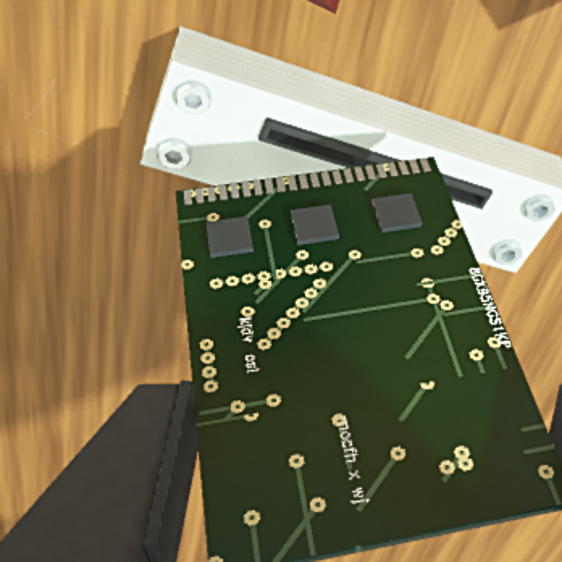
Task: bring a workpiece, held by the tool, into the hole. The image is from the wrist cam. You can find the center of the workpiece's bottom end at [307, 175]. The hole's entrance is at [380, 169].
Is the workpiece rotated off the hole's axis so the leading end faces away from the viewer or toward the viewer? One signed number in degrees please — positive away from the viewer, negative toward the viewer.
-3.9
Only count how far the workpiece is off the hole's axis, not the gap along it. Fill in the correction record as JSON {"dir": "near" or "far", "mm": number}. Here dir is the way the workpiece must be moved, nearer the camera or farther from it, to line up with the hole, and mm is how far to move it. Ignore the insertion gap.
{"dir": "far", "mm": 11}
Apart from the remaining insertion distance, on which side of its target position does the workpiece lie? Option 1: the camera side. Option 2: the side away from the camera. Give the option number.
1
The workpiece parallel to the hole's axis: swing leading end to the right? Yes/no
yes
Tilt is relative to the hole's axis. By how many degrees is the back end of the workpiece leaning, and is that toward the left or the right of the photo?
8.9°, toward the right.
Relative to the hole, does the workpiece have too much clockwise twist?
No.
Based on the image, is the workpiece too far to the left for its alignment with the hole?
Yes
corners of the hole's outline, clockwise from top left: [270, 129], [485, 197], [480, 205], [266, 138]
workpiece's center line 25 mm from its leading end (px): [333, 279]
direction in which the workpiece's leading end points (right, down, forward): [-0.21, -0.71, 0.67]
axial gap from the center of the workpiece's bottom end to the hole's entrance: 15 mm
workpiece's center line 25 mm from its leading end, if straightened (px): [308, 274]
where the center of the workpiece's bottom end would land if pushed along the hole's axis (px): [307, 126]
